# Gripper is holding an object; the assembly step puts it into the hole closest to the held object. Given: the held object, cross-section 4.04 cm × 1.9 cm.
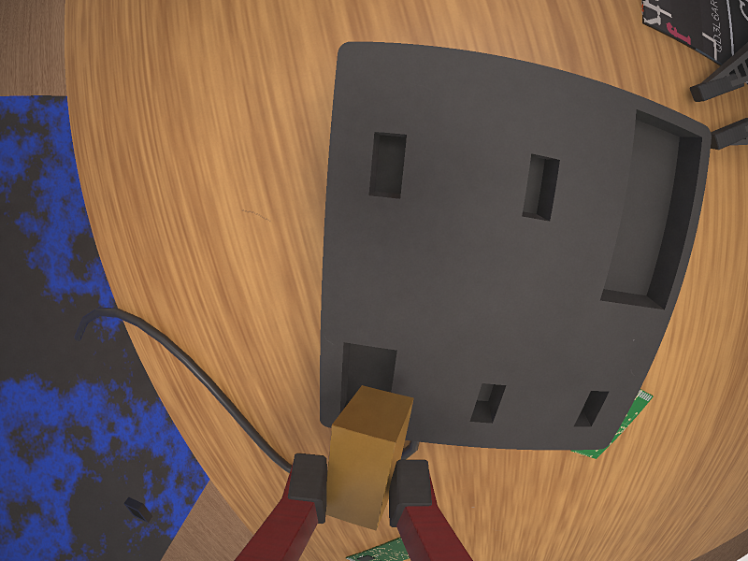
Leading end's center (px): (379, 436)
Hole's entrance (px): (366, 389)
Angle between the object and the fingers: 28.8°
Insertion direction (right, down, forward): [0.14, -0.34, 0.93]
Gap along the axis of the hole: 19 mm
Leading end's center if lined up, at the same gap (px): (357, 420)
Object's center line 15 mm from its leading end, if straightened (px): (374, 466)
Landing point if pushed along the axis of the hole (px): (385, 405)
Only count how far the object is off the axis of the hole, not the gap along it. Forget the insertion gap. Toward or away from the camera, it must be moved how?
Toward the camera
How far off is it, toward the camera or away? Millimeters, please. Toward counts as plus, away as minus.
-6 mm
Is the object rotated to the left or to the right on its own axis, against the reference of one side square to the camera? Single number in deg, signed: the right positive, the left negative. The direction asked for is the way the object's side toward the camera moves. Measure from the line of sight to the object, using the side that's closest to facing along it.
-13.1
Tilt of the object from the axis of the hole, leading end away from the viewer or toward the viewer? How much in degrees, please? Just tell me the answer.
9.7° away
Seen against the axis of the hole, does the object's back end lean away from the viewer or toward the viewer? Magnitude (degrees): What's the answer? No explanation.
9.7° toward
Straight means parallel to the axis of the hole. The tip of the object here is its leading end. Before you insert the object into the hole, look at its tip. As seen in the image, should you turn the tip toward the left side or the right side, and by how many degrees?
The left side, 10.0 degrees
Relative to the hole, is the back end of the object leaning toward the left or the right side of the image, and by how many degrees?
Toward the left side, 10.0 degrees
